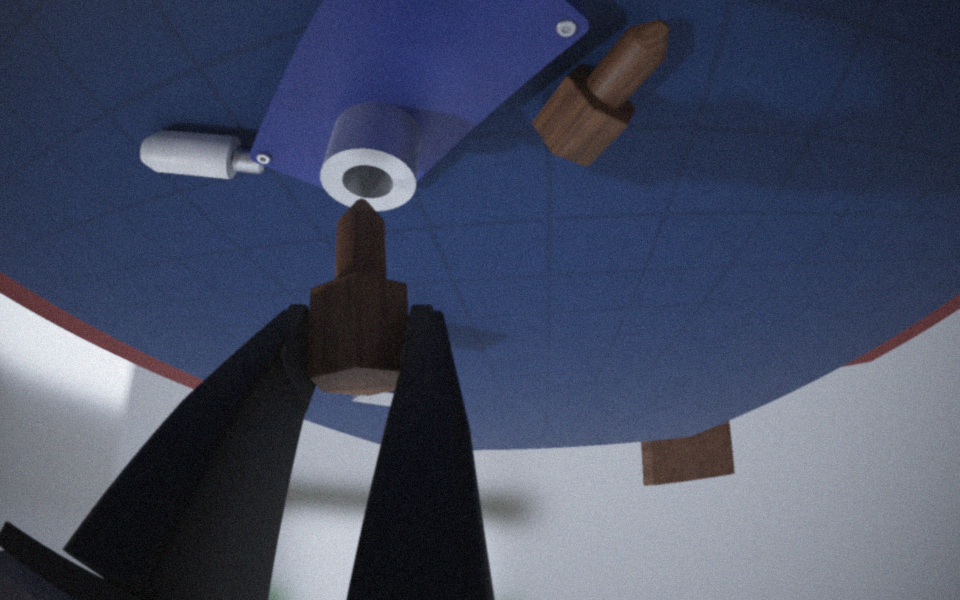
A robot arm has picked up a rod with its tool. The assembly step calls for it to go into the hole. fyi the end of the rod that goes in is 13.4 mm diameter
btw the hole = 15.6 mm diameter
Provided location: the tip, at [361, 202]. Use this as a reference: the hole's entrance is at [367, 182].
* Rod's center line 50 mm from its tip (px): [363, 376]
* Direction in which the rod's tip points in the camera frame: [-0.13, -0.90, 0.42]
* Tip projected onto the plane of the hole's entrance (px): [366, 179]
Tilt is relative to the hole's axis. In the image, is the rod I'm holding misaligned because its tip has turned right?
No
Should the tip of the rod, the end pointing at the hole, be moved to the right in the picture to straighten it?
Yes
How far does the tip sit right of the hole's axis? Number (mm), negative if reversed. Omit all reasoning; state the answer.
-0.6
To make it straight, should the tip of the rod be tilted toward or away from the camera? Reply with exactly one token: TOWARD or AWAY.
TOWARD
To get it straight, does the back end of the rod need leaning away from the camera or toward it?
Away from the camera
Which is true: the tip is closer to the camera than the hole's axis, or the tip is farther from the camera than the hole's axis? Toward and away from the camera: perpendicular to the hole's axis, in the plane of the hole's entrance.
Closer
